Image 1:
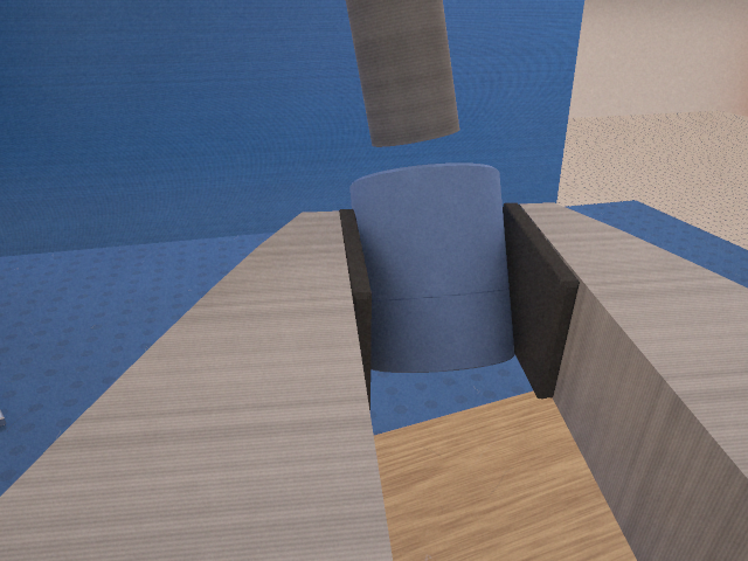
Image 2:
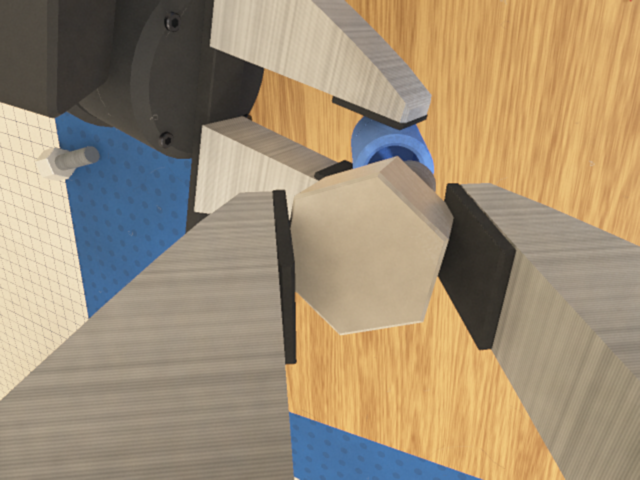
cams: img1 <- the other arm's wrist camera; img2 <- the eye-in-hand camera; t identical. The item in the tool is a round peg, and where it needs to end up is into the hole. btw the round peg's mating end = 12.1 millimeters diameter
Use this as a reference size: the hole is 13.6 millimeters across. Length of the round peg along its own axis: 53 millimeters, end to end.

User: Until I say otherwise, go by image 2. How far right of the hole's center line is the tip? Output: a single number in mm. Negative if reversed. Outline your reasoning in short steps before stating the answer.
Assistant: Tip at [409, 186], hole at [393, 173]
Gap along the axis ≈ 6.3 mm
Pushed straight in, it lands at [406, 176]
Its miss has a component of 11.2 px right
Scale that way ≈ 4.16 px/mm
Offset = 11.2 / 4.16 = 2.7 mm
=> 2.7

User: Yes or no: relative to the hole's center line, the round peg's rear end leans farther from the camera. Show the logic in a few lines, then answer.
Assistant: Tip at [409, 186]
50 mm back along its center line: [361, 254]
If it were straight, that would be at [454, 324]
The difference has a component of 79.7 px closer to the camera
At about 5.62 px/mm, that's 79.7 / 5.62 = 14.2 mm
Its rear end leans asin(14.2 / 50) = 16° that way, so its tip points farther from the camera
=> No

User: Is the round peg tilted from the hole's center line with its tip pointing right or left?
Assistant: Right

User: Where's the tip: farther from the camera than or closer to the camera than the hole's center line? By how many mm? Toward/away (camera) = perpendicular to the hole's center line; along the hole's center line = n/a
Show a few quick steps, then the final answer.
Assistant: Image 2: tip at [409, 186], hole at [393, 173]
Image 1: tip at [415, 137], hole at [423, 178]
Let g be the gap along the axis, d the offset away from image 2's camera, and s the offset to the right in image 2
s ≈ 2.7 mm
In image 2 it looks 4.0 mm out along the axis: 0.39 g + 0.92 d - 0.03 s = 4.0
In image 1 it looks 5.7 mm out along the axis: 0.99 g - 0.11 d - 0.12 s = 5.7
Solving: g = 6.3 mm, d = 1.8 mm
=> Farther, 1.8 mm
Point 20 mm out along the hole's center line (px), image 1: [410, 27]
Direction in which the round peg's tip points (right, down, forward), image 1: [0.18, 0.93, 0.33]
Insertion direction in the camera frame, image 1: [0.08, 1.00, 0.00]
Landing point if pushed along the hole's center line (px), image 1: [419, 182]
